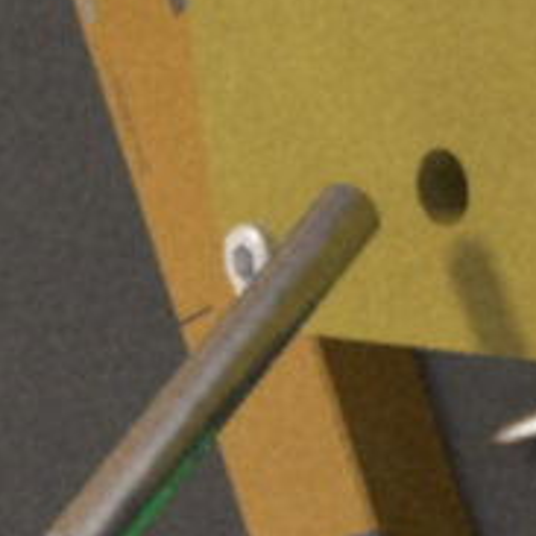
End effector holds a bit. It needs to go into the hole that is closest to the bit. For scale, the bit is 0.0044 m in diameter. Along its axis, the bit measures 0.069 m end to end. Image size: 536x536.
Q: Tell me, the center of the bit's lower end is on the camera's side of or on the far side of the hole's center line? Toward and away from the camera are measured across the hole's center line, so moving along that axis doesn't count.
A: far side

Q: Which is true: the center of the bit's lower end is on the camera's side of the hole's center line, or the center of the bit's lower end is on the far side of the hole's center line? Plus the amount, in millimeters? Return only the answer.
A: 1 mm to the far side

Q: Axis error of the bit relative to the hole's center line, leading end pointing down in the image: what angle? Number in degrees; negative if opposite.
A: -30.4
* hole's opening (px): (442, 187)
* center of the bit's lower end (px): (355, 204)
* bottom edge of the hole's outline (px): (450, 226)
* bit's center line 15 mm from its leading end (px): (221, 372)
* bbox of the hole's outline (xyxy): [416, 148, 469, 227]
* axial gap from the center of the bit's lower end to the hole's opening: 6 mm
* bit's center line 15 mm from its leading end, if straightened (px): (160, 260)
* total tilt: 30.5°
